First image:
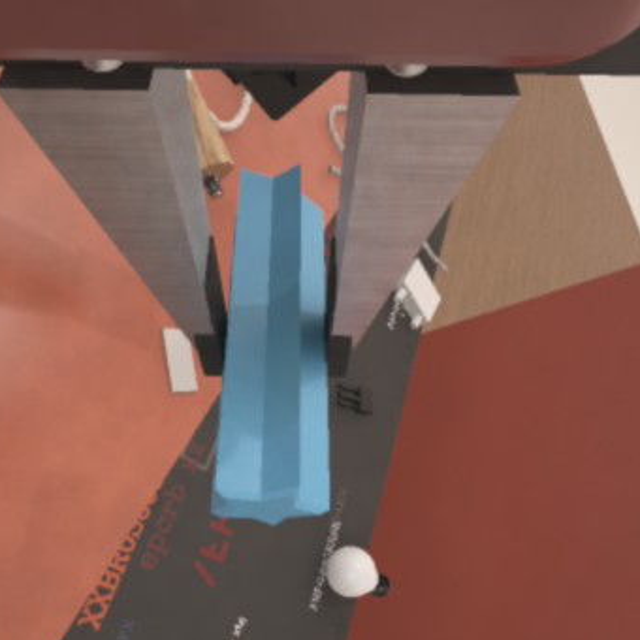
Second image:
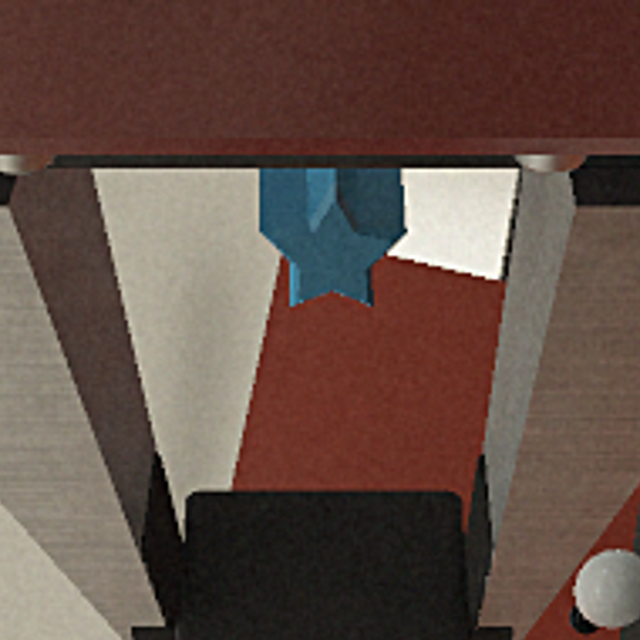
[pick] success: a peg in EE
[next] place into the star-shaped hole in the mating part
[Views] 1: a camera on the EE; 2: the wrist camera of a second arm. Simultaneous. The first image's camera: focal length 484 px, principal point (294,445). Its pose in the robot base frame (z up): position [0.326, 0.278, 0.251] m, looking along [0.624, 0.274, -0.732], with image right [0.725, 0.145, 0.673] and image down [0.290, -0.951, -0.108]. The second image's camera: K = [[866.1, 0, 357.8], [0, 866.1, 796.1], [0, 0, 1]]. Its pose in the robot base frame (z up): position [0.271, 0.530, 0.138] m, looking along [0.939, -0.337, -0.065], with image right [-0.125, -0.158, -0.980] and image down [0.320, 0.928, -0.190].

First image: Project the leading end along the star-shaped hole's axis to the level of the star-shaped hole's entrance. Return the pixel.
(286,56)
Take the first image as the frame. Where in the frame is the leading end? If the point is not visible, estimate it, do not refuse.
(276,198)
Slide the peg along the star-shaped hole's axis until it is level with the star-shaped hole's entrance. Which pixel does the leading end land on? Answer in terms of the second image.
(329,578)
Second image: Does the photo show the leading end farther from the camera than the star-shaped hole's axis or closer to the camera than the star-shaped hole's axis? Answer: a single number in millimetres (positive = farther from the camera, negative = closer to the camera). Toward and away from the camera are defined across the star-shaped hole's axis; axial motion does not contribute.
+3.4
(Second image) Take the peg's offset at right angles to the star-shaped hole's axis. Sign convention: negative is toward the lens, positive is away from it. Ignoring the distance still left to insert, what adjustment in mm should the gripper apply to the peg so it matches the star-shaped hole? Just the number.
-3.4
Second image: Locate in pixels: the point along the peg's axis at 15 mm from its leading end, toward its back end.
(331,200)
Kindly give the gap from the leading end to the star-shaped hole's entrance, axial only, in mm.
68.1 mm
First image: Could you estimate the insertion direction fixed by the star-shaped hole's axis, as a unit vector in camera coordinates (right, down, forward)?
[0.04, -0.92, 0.39]
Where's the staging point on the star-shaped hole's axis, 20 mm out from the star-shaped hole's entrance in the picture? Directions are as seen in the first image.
(277,84)
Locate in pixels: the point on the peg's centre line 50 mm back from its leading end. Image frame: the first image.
(272,338)
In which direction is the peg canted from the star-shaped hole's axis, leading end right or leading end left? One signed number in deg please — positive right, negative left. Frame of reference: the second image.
+2
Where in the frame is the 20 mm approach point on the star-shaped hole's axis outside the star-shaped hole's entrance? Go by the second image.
(329,460)
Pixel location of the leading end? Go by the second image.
(333,259)
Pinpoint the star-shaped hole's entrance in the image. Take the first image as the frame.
(280,47)
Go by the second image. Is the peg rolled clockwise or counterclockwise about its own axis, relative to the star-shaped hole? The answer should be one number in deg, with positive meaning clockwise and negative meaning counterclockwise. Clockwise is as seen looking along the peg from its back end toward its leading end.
+15
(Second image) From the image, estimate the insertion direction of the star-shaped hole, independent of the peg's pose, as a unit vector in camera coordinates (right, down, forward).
[0.00, 0.95, -0.32]
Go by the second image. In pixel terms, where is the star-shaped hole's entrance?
(328,566)
